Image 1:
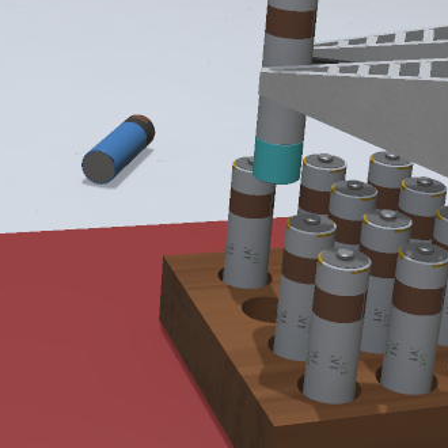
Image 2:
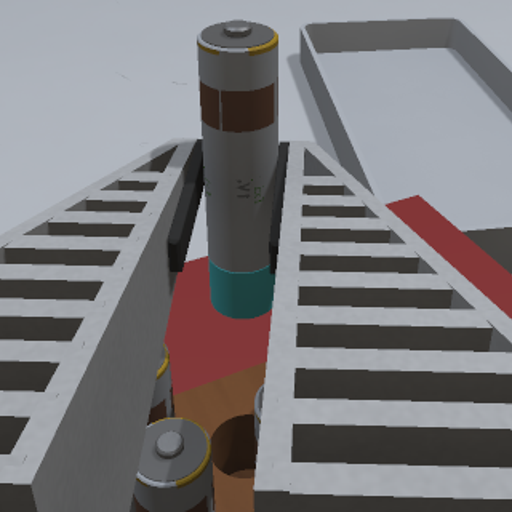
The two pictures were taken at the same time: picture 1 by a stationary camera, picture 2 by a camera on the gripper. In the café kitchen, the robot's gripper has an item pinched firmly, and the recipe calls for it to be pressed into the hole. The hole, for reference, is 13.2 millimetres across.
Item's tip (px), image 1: [276, 176]
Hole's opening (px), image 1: [270, 309]
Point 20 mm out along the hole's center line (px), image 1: [278, 228]
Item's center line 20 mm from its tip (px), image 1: [284, 89]
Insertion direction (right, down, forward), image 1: [-0.09, 0.93, 0.35]
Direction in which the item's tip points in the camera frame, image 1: [-0.09, 0.93, 0.35]
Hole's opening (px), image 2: [246, 445]
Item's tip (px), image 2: [244, 297]
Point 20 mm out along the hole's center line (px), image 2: [244, 361]
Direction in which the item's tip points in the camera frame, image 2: [-0.02, 0.88, 0.47]
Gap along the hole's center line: 32.0 mm
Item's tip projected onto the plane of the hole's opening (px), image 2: [248, 437]
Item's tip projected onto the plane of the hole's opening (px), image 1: [263, 308]
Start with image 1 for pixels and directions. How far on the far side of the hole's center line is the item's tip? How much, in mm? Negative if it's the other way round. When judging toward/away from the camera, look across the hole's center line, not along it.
0.3
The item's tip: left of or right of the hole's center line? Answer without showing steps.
Left
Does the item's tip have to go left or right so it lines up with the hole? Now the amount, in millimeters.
1.6 mm right
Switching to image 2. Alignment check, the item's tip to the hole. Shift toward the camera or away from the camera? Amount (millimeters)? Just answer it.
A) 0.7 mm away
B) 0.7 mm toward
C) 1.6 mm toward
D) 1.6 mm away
C
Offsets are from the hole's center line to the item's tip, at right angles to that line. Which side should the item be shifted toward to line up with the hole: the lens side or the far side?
the lens side
